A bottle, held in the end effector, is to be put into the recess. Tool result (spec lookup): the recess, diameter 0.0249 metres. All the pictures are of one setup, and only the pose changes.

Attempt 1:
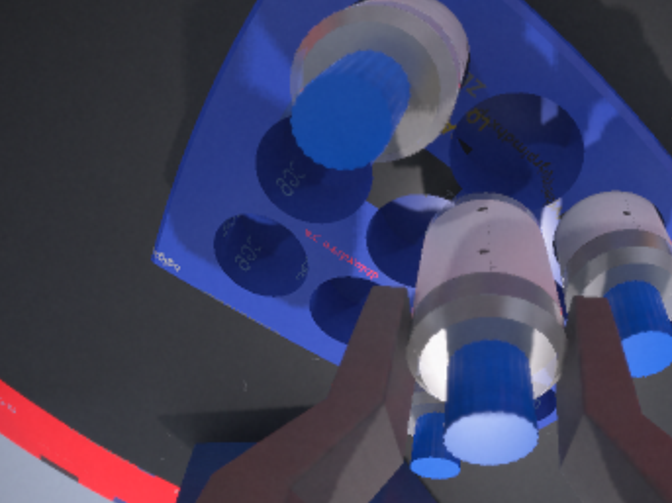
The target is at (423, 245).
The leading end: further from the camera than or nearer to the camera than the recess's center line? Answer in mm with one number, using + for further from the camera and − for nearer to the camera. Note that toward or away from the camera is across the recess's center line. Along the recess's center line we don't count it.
-5.1

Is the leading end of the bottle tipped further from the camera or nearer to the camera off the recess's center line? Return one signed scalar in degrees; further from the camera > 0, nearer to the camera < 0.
+5.3

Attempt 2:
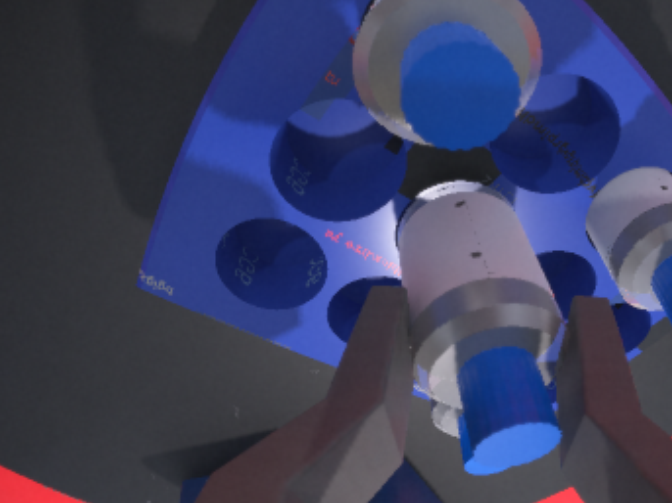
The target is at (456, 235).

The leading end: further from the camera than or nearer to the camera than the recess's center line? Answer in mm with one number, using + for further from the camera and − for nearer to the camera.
-2.5

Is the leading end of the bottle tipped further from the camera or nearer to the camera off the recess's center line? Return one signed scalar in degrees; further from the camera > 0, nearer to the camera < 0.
-0.4

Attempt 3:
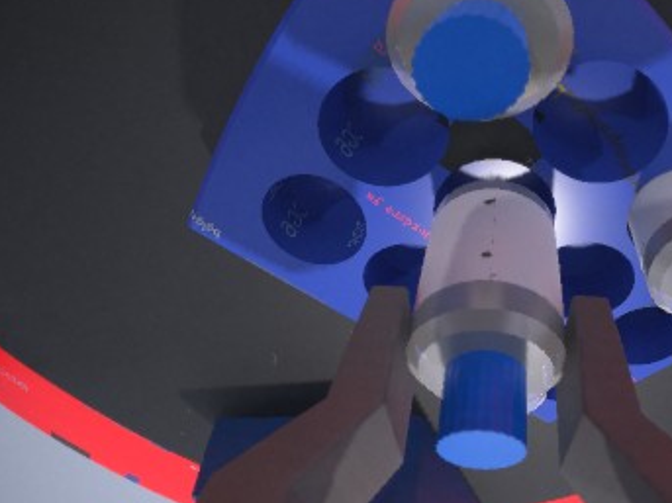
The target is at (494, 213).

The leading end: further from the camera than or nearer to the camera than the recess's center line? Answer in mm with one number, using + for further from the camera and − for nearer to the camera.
0.0

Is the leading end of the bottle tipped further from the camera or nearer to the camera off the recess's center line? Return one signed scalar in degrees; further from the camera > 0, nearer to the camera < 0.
+0.2
